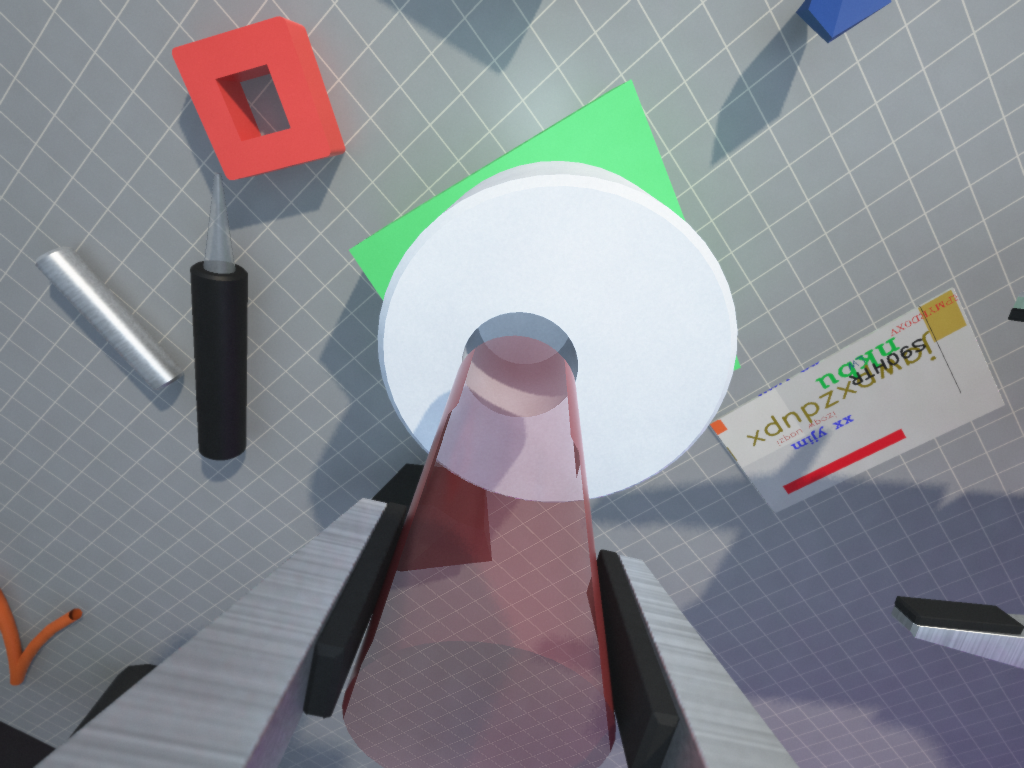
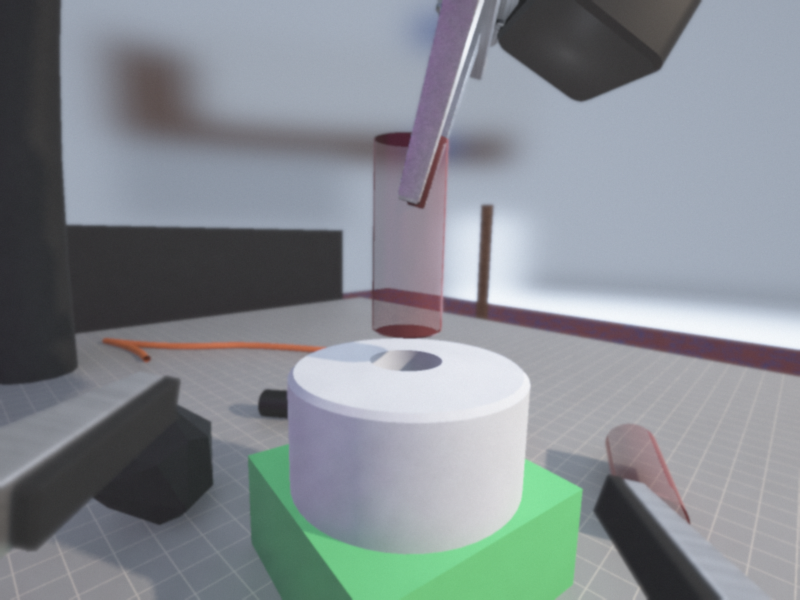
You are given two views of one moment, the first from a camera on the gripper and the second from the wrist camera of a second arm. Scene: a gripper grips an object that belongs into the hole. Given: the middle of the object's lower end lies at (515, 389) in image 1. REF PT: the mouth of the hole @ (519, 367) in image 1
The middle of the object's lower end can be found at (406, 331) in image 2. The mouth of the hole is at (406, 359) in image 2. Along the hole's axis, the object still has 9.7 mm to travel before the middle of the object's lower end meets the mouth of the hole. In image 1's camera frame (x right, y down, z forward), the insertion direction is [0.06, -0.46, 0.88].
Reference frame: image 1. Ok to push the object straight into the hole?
Yes. It's lined up and straight, so guide it straight in.
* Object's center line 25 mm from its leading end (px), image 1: (506, 470)
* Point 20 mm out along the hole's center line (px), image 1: (514, 417)
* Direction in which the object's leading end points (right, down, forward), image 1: [0.06, -0.46, 0.88]
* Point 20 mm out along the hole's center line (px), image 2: (407, 300)
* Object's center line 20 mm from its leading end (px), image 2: (408, 270)
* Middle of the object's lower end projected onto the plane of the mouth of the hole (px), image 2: (406, 359)
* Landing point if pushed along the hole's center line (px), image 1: (517, 367)
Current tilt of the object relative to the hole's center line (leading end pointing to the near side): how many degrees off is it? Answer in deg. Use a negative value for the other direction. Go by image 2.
0
